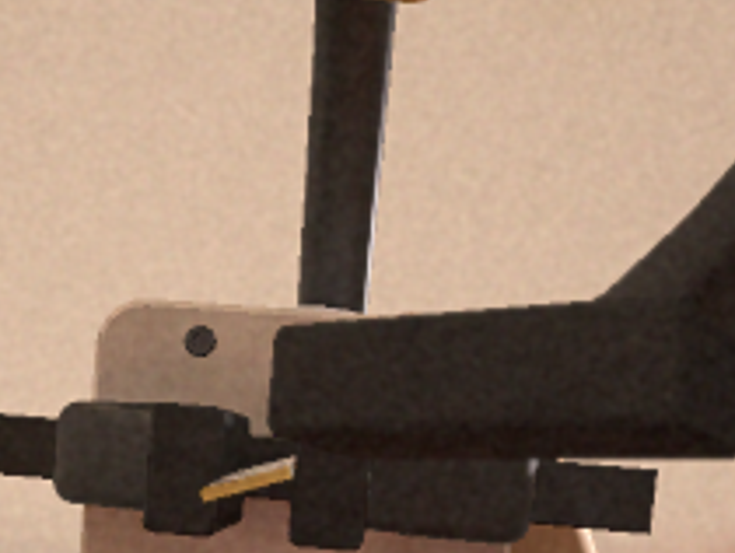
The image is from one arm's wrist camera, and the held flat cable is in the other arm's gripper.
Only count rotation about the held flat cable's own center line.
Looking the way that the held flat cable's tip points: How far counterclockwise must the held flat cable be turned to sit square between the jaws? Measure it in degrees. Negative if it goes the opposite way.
20
